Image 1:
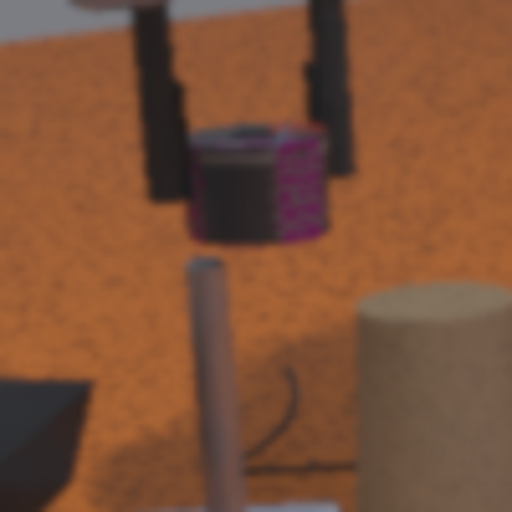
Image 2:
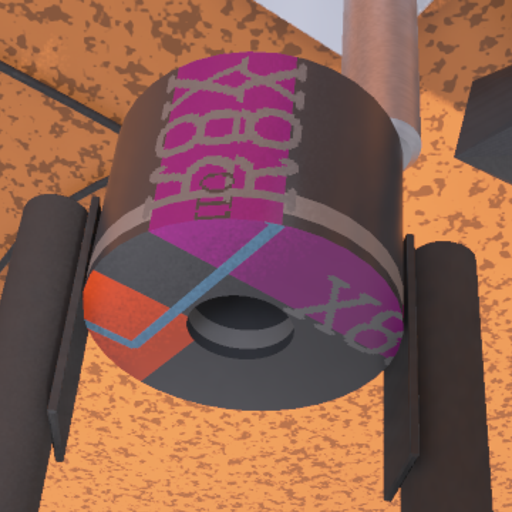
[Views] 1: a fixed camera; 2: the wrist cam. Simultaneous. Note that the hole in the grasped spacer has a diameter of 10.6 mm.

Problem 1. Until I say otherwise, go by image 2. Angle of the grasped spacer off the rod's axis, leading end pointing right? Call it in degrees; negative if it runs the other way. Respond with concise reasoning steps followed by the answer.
Leading end at (257, 170)
20 mm back along its center line: (241, 318)
If it were straight, that would be at (244, 319)
The difference has a component of 3.2 px left
At about 10.15 px/mm, that's 3.2 / 10.15 = 0.3 mm
Its tail end leans asin(0.3 / 20) = 1° that way, so its leading end points right
Final answer: +1

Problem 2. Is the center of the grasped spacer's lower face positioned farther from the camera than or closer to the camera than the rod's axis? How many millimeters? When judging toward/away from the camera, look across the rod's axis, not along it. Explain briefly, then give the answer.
Image 2: leading end at (257, 170), rod at (379, 156)
Image 1: leading end at (259, 232), rod at (204, 259)
Let g be the gap along the axis, d the offset away from image 2's camera, and s the offset to the right in image 2
s ≈ -13.2 mm
In image 2 it looks 0.8 mm out along the axis: 0.7 g + 0.71 d + 0.06 s = 0.8
In image 1 it looks 4.7 mm out along the axis: 0.98 g + 0.18 d - 0.11 s = 4.7
Solving: g = 3.5 mm, d = -1.3 mm
Final answer: 1.3 mm closer

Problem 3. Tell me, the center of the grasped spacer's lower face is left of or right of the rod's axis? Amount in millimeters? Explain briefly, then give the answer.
Leading end at (257, 170), rod at (379, 156)
Gap along the axis ≈ 3.6 mm
Pushed straight on, it lands at (260, 146)
Its miss has a component of 120.1 px left
Scale that way ≈ 9.09 px/mm
Offset = 120.1 / 9.09 = 13.2 mm
Final answer: 13.2 mm left
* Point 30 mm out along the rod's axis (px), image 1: (192, 119)
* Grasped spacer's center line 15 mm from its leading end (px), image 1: (255, 163)
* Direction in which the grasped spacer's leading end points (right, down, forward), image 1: [0.03, 0.97, 0.24]
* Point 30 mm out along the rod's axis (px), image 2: (379, 386)
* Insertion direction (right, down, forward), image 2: [0.10, -0.86, 0.50]
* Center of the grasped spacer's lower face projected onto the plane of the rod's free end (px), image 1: (260, 249)

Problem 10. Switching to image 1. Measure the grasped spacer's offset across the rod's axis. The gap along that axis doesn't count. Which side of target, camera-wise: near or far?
Far.

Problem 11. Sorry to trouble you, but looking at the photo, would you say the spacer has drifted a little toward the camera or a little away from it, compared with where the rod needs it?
away
